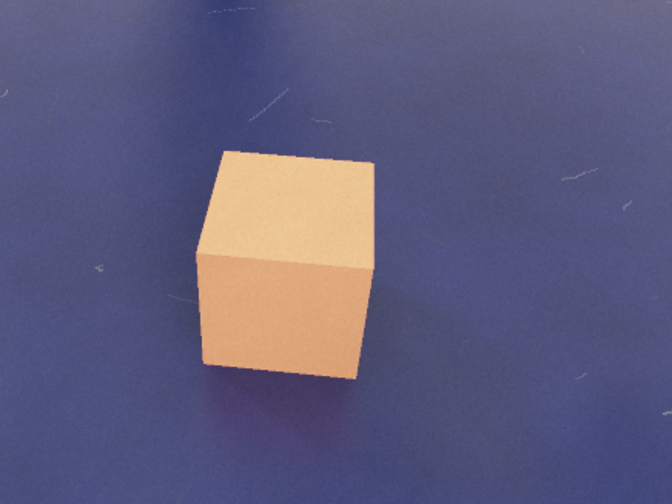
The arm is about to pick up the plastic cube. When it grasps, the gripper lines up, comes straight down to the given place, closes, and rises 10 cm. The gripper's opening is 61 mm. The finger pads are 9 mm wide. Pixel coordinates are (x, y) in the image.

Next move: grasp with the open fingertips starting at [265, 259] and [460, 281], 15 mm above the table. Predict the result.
A finger hits the plastic cube on the way in.
